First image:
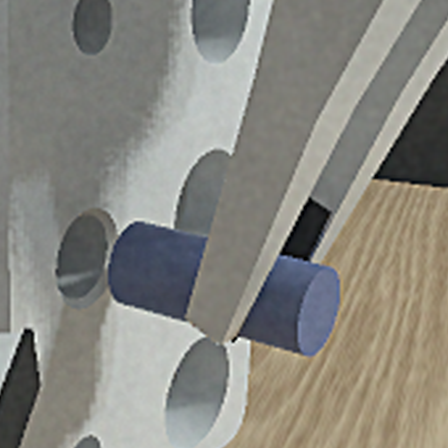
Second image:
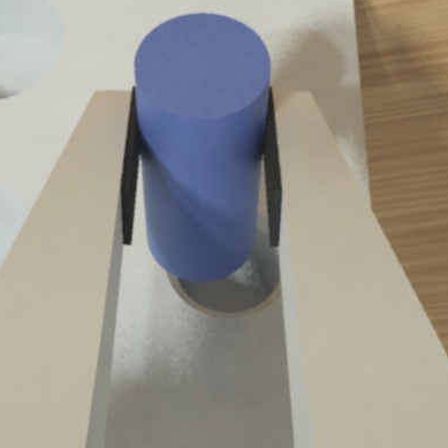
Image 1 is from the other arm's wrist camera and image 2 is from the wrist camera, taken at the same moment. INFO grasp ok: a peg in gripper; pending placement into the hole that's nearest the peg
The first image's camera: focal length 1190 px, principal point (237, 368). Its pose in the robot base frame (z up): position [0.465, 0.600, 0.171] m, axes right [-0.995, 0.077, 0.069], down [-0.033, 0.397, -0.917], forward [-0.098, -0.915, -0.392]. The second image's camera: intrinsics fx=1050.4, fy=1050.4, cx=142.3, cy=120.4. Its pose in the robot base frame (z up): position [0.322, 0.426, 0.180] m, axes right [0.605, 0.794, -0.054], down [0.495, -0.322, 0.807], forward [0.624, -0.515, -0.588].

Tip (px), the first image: (133, 263)
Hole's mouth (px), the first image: (88, 258)
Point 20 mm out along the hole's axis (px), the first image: (157, 277)
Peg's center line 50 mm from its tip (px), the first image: (318, 311)
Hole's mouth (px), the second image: (228, 259)
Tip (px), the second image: (200, 233)
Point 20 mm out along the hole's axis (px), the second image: (230, 205)
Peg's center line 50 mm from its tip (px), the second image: (202, 65)
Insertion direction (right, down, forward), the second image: [0.04, 0.59, 0.81]
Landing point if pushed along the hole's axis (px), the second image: (200, 257)
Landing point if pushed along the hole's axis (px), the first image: (101, 255)
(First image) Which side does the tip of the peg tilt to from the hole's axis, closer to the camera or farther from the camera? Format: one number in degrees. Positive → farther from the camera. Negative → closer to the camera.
0
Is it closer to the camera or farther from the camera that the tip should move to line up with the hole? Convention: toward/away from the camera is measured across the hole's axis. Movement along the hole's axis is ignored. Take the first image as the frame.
Closer
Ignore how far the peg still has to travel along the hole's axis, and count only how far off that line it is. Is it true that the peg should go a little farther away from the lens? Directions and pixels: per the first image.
No
